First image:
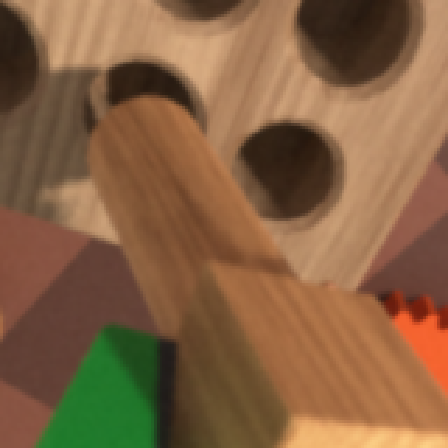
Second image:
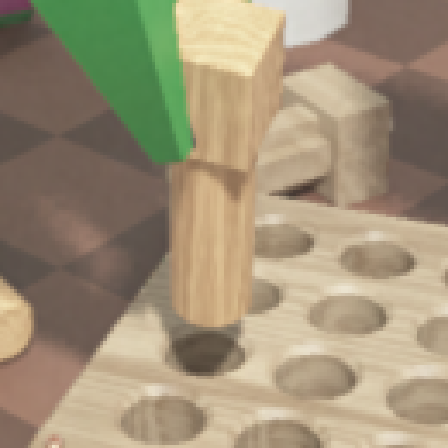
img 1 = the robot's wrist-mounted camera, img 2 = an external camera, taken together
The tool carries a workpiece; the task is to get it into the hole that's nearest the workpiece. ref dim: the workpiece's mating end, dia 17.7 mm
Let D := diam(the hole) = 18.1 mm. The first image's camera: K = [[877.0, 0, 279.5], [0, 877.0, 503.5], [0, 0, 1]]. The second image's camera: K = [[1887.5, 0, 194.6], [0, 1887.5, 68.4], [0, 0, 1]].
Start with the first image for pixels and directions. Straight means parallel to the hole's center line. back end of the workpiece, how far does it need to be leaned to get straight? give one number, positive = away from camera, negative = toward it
+1.8°

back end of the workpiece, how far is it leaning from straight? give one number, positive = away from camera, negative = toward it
-1.8°

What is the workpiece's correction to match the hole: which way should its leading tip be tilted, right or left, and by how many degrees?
Right, 14.0 degrees

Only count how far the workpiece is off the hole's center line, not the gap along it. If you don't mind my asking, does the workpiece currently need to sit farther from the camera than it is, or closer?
farther

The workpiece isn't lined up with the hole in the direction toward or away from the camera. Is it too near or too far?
Too near

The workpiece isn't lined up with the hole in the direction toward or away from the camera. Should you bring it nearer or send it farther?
Farther
